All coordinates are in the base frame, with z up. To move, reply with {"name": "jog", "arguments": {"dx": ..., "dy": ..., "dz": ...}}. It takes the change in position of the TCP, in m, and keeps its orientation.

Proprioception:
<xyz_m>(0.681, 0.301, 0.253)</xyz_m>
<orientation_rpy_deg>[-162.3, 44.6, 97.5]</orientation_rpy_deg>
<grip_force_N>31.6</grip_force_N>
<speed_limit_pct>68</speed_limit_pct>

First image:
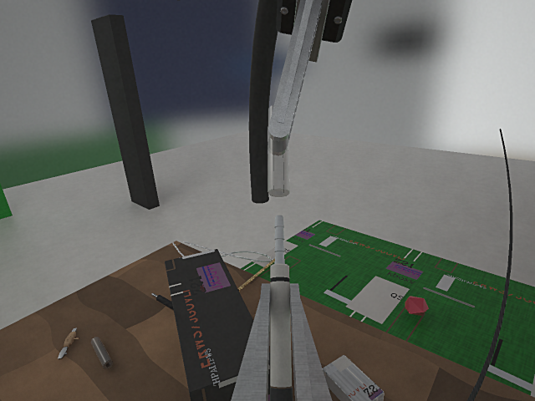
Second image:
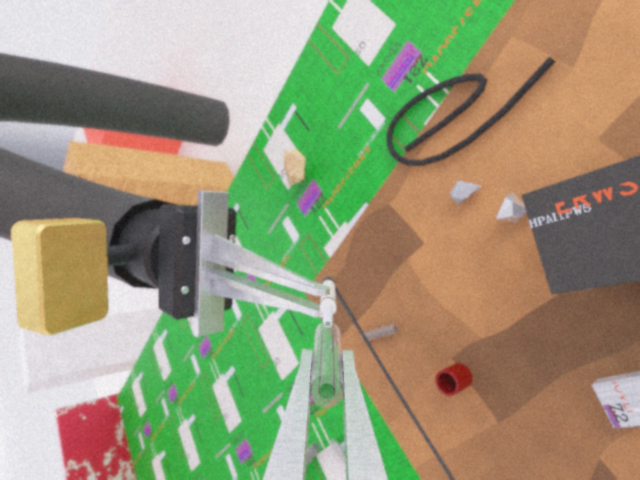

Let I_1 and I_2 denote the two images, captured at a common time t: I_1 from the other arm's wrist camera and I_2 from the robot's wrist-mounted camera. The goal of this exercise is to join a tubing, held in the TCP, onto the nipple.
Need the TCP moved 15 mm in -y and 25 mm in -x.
{"name": "jog", "arguments": {"dx": -0.025, "dy": -0.015, "dz": 0.000}}
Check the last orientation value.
[-162.3, 44.6, 97.5]
